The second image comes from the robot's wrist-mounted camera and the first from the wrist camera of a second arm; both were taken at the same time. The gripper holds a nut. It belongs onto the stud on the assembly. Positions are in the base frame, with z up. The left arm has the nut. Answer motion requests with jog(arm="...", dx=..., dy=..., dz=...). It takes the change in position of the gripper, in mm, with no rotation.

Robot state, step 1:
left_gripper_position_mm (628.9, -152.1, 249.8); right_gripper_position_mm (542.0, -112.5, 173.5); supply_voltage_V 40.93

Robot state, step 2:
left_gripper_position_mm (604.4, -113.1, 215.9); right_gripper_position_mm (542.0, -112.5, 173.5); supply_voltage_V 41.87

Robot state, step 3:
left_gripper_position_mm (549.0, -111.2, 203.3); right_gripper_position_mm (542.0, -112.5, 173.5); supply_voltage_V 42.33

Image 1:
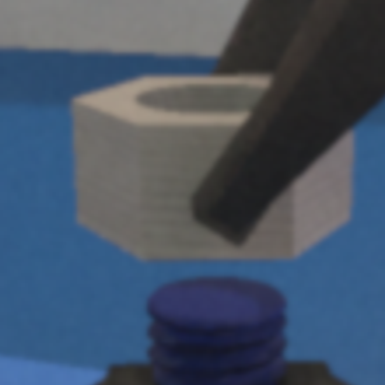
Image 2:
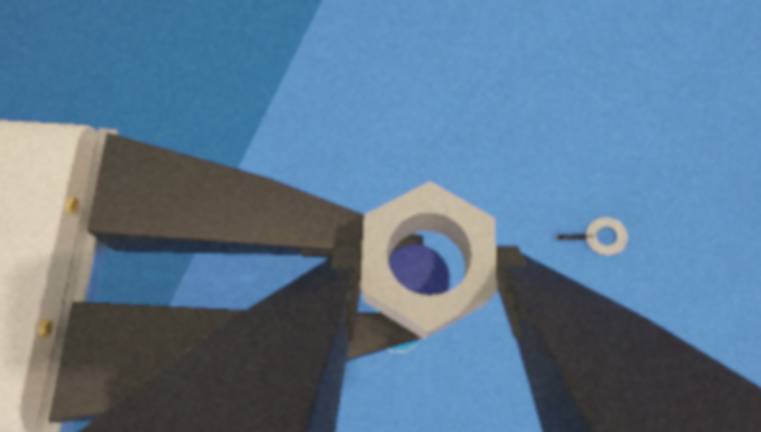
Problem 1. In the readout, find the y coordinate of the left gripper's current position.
-111.2
